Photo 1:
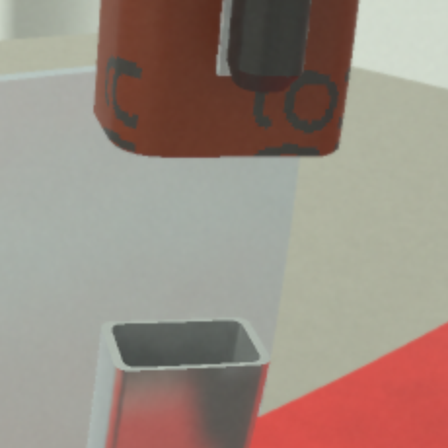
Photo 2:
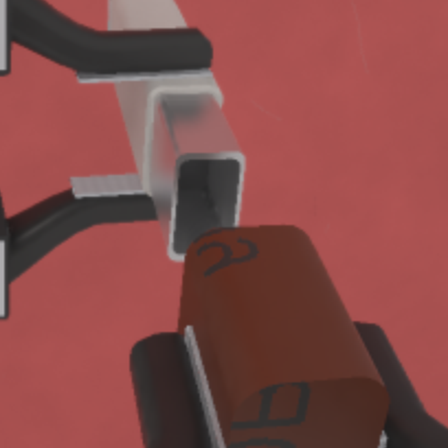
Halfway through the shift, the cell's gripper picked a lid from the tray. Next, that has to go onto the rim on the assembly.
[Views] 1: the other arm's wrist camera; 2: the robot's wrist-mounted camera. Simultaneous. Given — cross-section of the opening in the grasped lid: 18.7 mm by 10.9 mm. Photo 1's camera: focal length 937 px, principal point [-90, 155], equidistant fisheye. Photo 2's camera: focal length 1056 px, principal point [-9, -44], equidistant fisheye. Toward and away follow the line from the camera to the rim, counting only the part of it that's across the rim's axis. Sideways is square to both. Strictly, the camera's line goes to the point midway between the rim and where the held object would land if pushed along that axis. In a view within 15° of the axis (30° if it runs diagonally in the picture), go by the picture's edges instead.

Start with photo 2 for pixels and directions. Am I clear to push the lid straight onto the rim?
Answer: Yes. It's lined up and straight, so guide it straight on.
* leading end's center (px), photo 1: [215, 129]
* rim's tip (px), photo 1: [185, 342]
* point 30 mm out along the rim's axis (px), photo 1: [220, 81]
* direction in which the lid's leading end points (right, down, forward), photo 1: [0.00, 0.93, 0.36]
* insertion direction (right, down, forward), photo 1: [0.00, 0.93, 0.36]
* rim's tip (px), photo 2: [206, 207]
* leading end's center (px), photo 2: [242, 306]
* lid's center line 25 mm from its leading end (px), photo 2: [289, 439]
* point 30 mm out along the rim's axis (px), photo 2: [250, 329]
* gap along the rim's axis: 25.0 mm
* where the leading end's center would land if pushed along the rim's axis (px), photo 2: [206, 207]
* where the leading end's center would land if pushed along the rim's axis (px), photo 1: [185, 342]
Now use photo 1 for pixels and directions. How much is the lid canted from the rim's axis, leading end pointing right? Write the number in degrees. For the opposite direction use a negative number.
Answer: 0
